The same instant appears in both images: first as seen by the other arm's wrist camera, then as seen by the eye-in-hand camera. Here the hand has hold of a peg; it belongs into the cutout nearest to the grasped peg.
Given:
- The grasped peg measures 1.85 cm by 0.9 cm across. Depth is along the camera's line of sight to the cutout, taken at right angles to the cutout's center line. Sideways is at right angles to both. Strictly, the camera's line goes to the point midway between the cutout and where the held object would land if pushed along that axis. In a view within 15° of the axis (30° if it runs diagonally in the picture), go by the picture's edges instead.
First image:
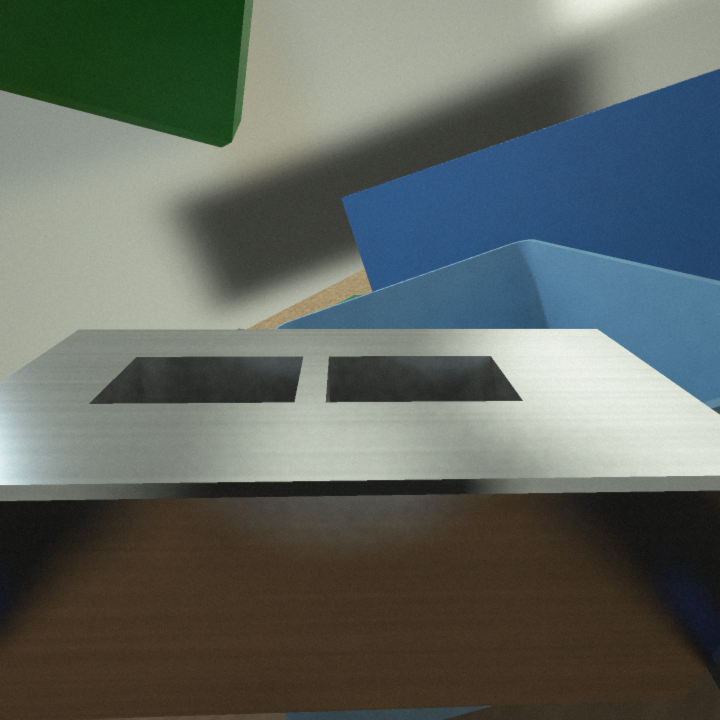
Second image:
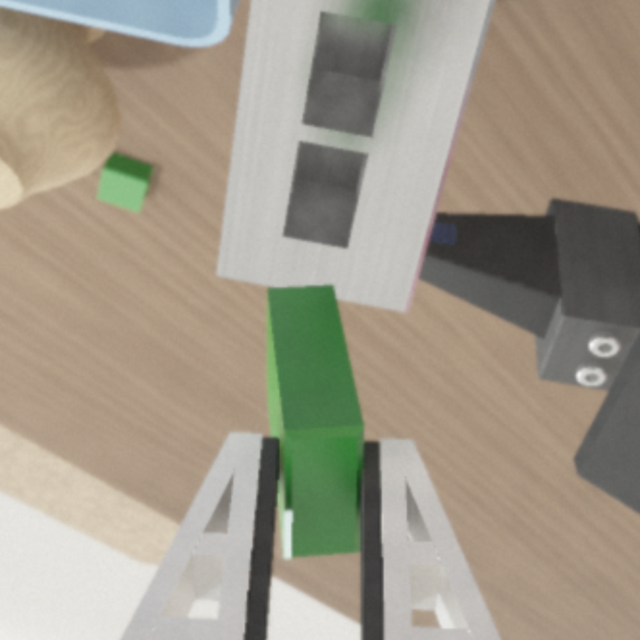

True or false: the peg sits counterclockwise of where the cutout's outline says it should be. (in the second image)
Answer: True.
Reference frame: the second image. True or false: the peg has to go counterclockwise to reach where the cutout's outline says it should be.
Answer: False.
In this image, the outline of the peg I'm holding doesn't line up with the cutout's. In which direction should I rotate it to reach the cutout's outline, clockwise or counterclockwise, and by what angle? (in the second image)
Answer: Clockwise, 7.5°.
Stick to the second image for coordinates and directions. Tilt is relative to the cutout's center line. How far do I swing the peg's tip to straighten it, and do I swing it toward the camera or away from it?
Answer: 15.0°, toward the camera
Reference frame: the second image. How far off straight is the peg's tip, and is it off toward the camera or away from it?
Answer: 15.0°, away from the camera
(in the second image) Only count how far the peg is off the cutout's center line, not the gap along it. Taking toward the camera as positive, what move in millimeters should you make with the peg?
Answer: 3 mm
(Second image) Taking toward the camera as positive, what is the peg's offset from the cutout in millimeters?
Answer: -3 mm
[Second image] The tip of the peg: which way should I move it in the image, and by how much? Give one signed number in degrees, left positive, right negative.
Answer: -11.4°
